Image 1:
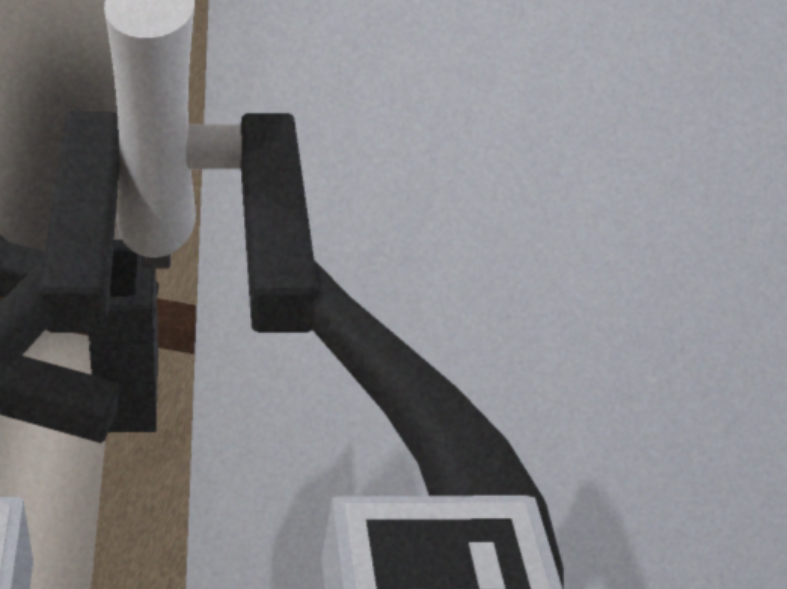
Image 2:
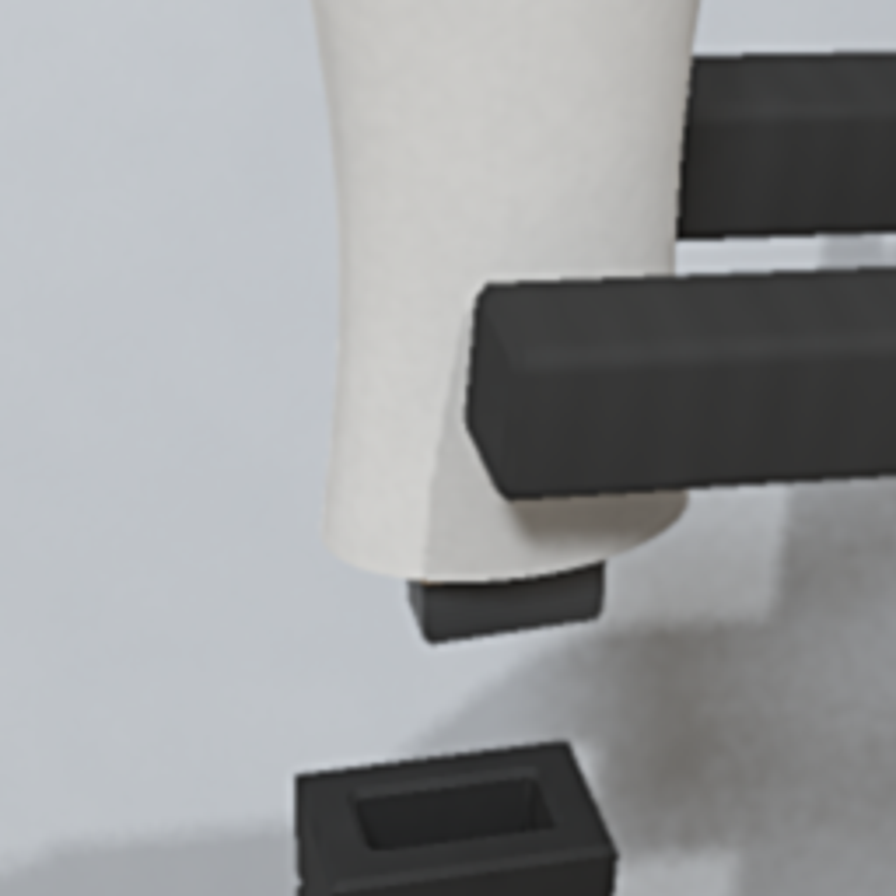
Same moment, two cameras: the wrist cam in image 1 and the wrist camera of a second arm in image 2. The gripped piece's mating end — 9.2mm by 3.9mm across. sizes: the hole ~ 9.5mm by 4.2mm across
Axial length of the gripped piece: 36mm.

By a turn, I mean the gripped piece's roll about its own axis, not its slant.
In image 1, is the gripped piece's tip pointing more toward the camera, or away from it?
Away

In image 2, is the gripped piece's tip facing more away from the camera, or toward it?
Away

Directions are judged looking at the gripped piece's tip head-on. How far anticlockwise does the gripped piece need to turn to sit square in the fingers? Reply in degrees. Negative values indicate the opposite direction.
-0.8

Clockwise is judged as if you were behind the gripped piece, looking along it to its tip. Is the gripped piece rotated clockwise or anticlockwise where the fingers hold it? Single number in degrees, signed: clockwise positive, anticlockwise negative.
0.8

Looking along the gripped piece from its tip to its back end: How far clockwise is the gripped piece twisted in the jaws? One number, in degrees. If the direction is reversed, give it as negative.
-0.8

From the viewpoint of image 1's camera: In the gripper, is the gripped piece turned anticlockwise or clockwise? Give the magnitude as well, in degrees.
Clockwise, 0.8 degrees
